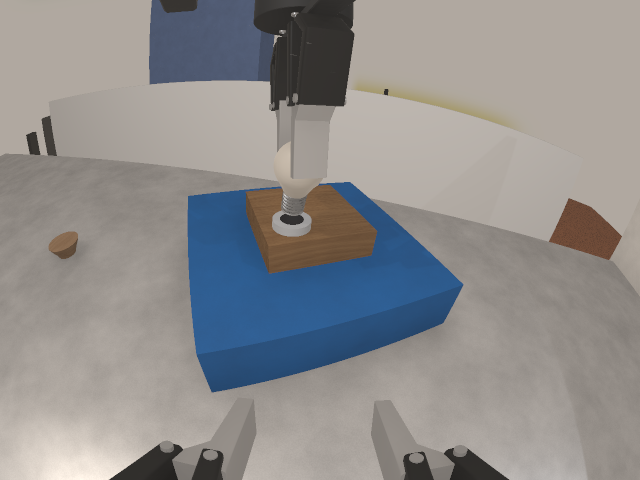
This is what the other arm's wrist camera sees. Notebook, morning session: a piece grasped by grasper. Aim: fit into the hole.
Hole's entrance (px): (291, 218)
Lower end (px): (292, 208)
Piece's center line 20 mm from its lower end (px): (296, 186)
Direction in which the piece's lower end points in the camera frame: [-0.19, 0.65, 0.74]
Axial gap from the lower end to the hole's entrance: 9 mm
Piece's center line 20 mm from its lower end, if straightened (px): (294, 182)
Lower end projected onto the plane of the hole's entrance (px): (291, 218)
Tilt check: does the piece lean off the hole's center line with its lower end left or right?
Left
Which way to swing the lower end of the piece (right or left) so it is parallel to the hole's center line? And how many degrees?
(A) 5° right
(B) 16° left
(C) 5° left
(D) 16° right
A
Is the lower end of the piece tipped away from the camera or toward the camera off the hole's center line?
Away
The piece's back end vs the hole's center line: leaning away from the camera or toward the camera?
Toward
